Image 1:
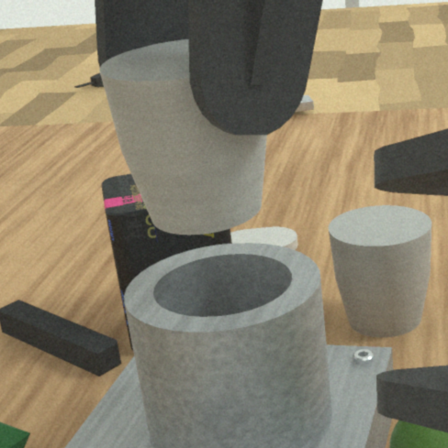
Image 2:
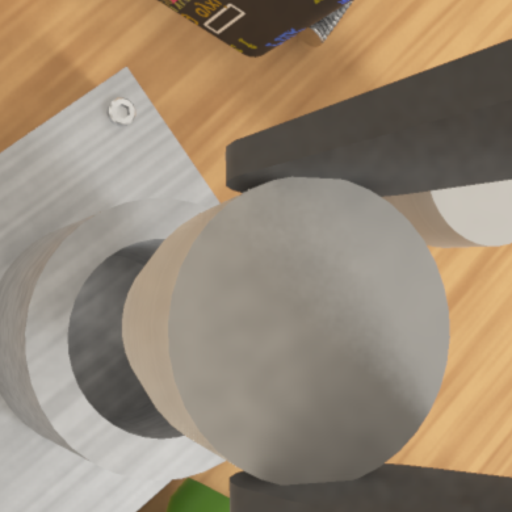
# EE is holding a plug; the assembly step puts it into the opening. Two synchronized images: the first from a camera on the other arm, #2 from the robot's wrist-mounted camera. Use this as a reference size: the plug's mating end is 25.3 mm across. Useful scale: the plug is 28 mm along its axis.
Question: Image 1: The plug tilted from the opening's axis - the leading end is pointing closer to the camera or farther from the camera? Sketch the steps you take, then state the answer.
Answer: If it were straight, the plug would be seen about 69° from end-on
It's seen about 67° from end-on
Its rear end leans 69 - 67 = 2° closer to the camera, so its leading end points farther from the camera
Answer: farther
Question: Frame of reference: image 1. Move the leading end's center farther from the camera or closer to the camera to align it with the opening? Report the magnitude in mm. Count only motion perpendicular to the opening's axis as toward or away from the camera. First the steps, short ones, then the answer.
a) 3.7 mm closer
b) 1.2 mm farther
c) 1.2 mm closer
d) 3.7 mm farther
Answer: Image 1: leading end at (207, 210), opening at (223, 283)
Image 2: leading end at (205, 326), opening at (165, 338)
Let g be the gap along the axis, d the offset away from image 1's camera, and s the offset to the right in image 1
s ≈ -1.1 mm
In image 1 it looks 13.3 mm out along the axis: 0.9 g + 0.44 d = 13.3
In image 2 it looks -1.6 mm across the axis (down is positive): -0.88 d + 0.48 s = -1.6
Solving: g = 14.2 mm, d = 1.2 mm
Answer: c
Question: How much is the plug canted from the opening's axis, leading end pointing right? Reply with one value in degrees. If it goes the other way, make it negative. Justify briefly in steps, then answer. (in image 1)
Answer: Leading end at (207, 210)
20 mm back along its center line: (189, 104)
If it were straight, that would be at (192, 102)
The difference has a component of 3.1 px left
At about 5.93 px/mm, that's 3.1 / 5.93 = 0.5 mm
Its rear end leans asin(0.5 / 20) = 1° that way, so its leading end points right
Answer: 1
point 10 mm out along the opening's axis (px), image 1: (216, 233)
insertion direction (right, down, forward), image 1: [0.07, 0.91, 0.41]
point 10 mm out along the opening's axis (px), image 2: (194, 339)
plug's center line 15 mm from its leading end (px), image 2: (256, 328)
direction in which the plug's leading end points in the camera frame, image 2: [-0.33, 0.02, 0.94]
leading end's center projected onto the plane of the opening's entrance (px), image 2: (163, 325)
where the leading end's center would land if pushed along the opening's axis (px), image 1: (216, 281)
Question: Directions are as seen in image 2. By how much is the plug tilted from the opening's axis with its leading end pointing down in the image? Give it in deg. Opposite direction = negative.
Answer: -1
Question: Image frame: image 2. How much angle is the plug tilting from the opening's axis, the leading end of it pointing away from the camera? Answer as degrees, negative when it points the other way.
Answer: 2
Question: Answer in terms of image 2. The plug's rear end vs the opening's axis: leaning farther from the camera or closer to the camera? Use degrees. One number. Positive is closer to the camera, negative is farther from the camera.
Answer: 2
